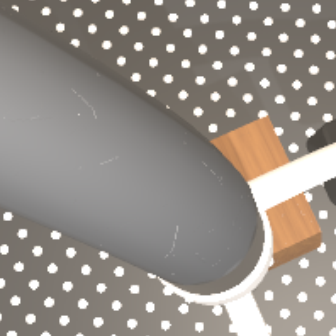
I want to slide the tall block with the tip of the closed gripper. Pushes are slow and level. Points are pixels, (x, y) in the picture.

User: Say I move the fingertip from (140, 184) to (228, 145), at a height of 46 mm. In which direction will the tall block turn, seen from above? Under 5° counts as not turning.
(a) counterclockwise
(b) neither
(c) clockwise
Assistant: c
